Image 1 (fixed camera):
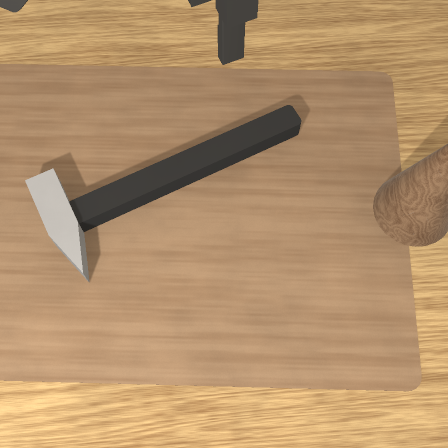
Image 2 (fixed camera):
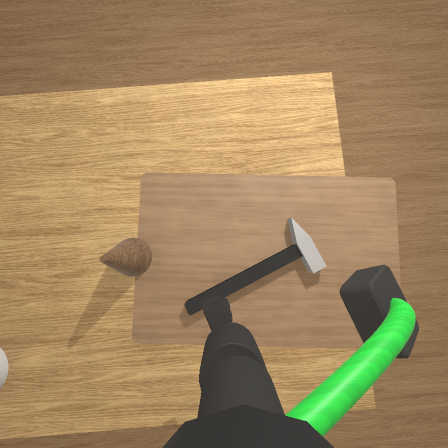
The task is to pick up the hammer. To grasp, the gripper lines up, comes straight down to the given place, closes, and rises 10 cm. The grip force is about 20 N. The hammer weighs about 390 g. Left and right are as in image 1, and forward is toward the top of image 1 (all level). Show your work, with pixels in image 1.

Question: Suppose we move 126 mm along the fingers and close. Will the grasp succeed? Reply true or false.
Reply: Open fingertips: (206, 107) and (228, 148)
Their height above the table: 7 mm
Way in: a finger hits the hammer at (219, 145).
Answer: false
